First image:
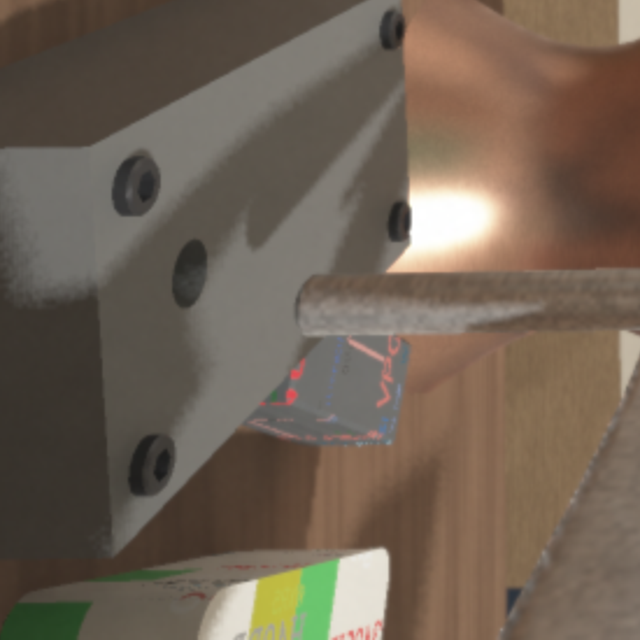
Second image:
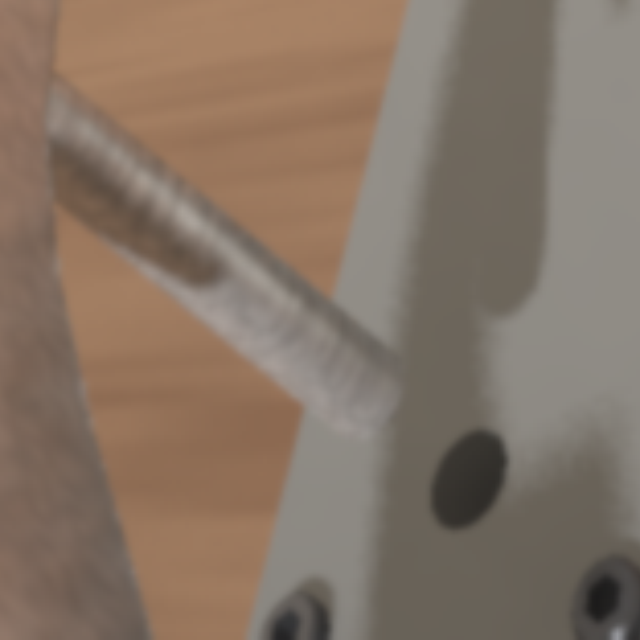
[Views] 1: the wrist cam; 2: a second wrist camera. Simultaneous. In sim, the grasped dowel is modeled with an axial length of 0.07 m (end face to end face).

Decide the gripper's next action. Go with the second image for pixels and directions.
Shift the grasped dowel 3.1 mm farther from the camera. Then guide it straight in.
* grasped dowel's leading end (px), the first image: [303, 304]
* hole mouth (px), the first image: [190, 273]
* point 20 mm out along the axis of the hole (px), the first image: [393, 270]
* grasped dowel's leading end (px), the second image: [377, 401]
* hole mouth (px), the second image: [468, 478]
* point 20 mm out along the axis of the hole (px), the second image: [267, 313]
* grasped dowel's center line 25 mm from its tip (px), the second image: [107, 179]
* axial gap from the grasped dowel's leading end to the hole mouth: 11.7 mm
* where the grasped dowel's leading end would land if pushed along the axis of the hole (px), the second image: [495, 498]
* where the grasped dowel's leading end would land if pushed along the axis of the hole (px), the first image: [183, 306]

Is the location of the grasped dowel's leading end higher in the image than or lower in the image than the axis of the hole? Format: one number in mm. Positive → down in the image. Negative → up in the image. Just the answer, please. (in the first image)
3.1

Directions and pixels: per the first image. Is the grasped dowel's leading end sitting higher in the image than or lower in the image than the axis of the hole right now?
lower
